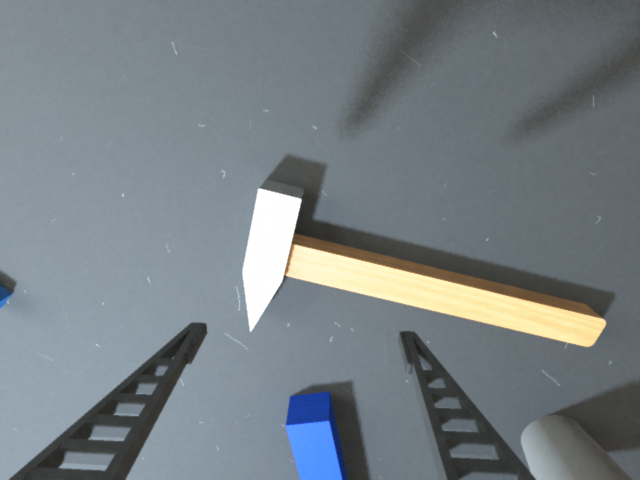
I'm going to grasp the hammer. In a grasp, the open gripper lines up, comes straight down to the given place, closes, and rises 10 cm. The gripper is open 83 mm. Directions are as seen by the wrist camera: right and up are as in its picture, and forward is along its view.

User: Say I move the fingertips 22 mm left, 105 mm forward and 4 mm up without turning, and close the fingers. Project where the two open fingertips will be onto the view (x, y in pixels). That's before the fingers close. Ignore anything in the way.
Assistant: (220, 288) and (337, 292)

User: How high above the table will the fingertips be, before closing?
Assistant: 14 mm

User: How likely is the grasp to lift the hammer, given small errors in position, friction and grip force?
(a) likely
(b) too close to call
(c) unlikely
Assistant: b

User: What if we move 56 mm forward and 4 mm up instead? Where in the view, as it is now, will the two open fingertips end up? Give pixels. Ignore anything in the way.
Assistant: (235, 298) and (378, 304)

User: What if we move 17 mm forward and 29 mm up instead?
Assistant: (217, 259) and (390, 266)

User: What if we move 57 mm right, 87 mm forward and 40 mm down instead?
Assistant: (331, 358) and (457, 363)
